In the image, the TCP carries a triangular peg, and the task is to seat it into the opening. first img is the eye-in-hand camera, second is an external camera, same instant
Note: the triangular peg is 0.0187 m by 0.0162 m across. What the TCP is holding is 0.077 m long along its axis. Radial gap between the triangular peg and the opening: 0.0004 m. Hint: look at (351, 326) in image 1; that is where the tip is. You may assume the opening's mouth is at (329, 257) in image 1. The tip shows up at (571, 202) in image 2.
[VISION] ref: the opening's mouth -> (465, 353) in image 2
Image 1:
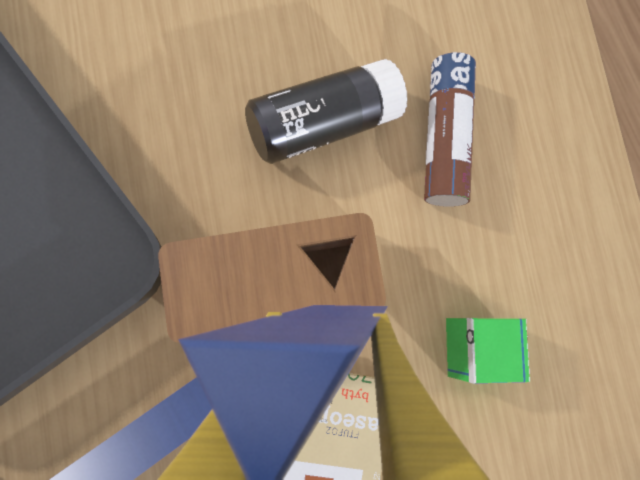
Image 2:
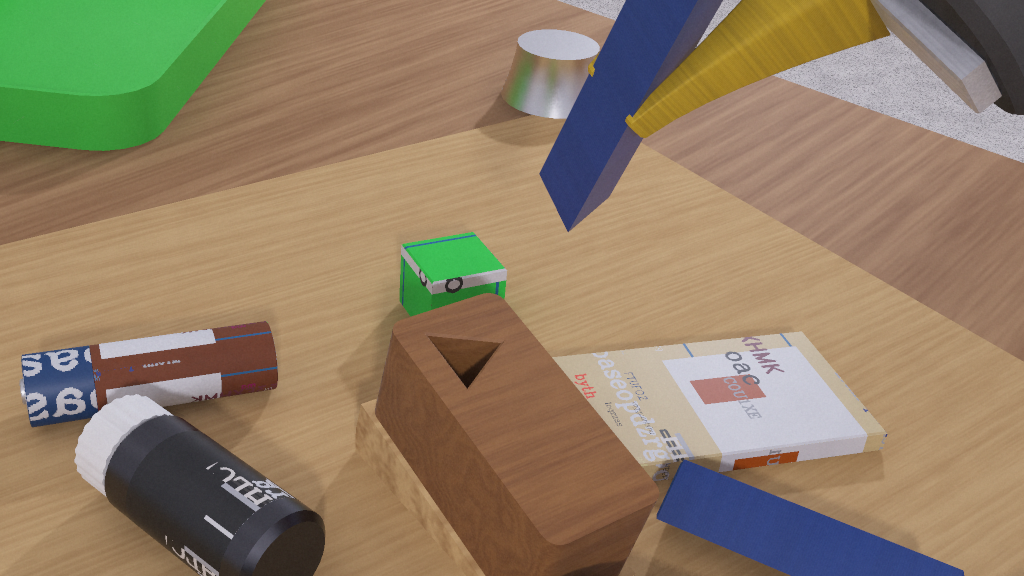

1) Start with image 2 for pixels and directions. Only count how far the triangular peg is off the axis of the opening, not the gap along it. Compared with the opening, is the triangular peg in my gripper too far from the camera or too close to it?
It's too far from the camera.
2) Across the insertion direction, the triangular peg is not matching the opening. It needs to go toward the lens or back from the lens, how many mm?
Toward the lens, 16.8 mm.
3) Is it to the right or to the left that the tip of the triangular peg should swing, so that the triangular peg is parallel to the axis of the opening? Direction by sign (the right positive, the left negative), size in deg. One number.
7
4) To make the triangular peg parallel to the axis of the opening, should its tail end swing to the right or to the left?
Left
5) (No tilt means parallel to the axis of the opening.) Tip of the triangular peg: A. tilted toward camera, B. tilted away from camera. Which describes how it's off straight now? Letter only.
B
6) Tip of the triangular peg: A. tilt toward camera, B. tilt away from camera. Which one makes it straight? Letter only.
A
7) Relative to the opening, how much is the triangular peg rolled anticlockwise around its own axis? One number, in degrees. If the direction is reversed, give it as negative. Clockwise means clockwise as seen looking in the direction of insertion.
-10
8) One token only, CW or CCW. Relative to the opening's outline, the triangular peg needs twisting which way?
CCW
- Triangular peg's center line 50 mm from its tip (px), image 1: (314, 357)
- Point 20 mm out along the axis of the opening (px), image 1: (330, 252)
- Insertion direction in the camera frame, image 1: [0.01, 0.12, 0.99]
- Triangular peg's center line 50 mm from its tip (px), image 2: (652, 53)
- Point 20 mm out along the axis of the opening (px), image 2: (481, 300)
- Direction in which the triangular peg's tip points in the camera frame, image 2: [-0.32, 0.59, 0.75]
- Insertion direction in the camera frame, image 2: [-0.22, 0.71, 0.67]
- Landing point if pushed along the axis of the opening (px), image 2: (529, 326)
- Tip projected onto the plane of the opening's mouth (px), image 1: (343, 319)
